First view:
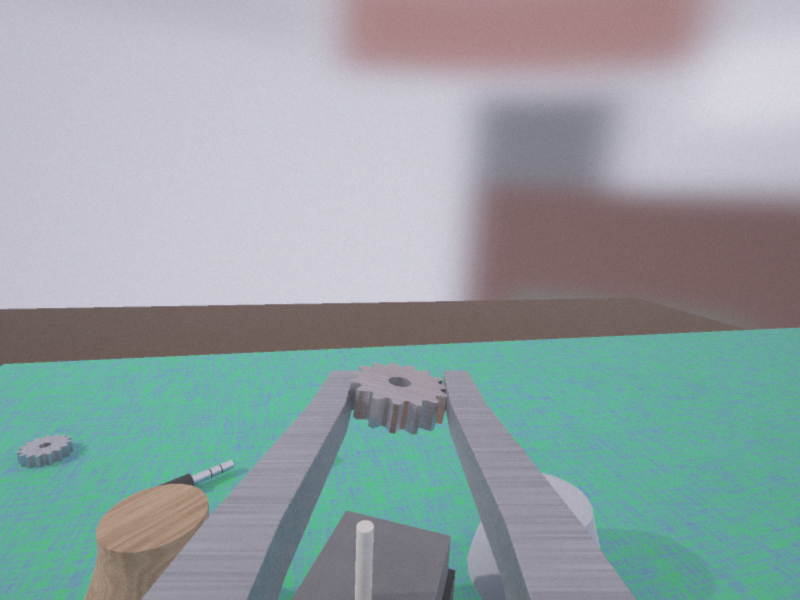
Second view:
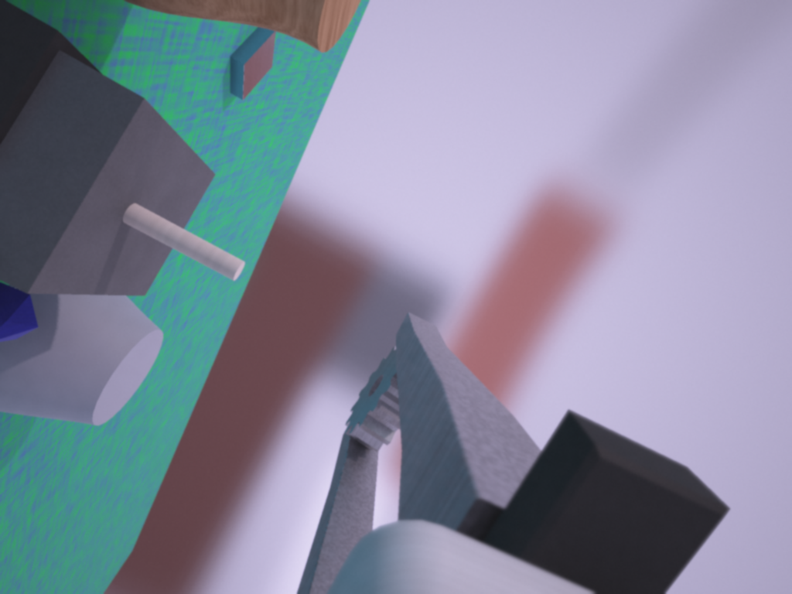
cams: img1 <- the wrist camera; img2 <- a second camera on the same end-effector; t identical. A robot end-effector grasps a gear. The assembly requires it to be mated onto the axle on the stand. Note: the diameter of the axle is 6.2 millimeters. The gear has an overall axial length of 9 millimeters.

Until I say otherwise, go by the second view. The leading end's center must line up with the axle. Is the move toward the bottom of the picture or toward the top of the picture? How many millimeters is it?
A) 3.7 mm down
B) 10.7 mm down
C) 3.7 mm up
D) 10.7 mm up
D

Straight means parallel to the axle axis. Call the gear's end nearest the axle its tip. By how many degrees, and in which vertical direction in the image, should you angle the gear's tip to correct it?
6° down

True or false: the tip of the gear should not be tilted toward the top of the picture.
True

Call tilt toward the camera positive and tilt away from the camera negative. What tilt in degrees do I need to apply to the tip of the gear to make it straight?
-2°

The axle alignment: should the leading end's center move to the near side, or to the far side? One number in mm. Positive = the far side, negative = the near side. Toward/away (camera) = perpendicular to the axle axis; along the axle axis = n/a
2.6
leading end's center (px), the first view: (395, 408)
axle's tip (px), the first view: (365, 526)
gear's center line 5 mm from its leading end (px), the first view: (397, 393)
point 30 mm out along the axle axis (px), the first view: (367, 452)
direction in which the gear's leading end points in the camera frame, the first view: [-0.15, 0.96, 0.23]
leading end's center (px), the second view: (375, 385)
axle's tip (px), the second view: (239, 271)
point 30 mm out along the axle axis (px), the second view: (331, 320)
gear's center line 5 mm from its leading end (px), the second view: (389, 394)
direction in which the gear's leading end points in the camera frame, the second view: [-0.81, -0.57, -0.13]
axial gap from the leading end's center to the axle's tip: 50.4 mm
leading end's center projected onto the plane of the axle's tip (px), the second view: (218, 303)
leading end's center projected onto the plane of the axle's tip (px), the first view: (389, 540)

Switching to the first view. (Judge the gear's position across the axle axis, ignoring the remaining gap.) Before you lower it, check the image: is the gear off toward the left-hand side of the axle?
No
